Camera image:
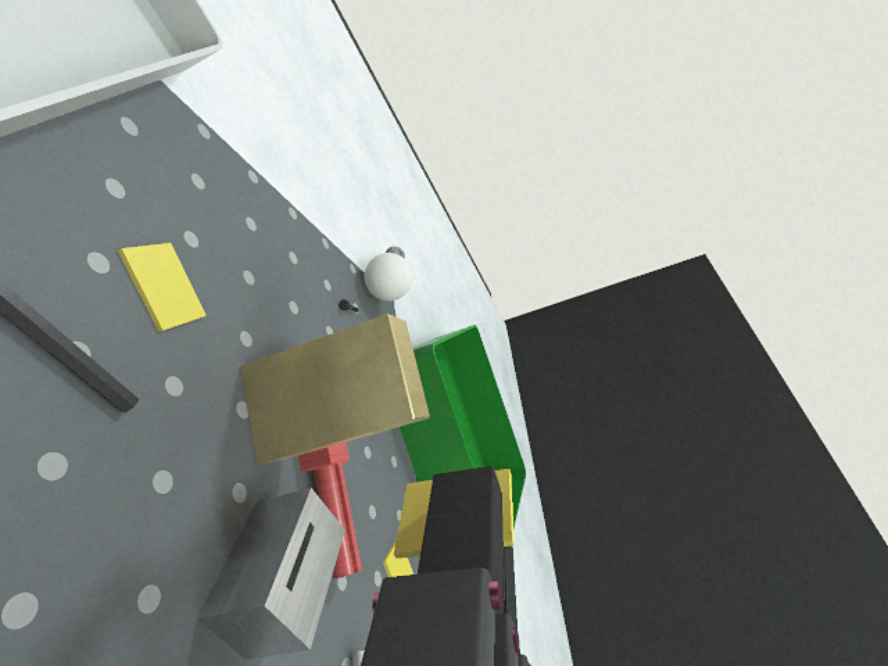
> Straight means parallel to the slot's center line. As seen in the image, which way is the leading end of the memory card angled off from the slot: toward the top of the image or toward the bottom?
top
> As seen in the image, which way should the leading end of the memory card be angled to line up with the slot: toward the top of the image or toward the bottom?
bottom
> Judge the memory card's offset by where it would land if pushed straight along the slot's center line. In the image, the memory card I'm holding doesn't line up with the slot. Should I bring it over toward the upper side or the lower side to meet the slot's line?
lower
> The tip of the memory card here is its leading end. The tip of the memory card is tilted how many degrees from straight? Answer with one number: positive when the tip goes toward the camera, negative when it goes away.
+6°
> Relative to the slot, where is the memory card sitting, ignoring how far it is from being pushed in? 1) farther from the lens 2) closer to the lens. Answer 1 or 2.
2
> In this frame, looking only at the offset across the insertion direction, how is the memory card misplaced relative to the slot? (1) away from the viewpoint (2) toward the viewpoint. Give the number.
2
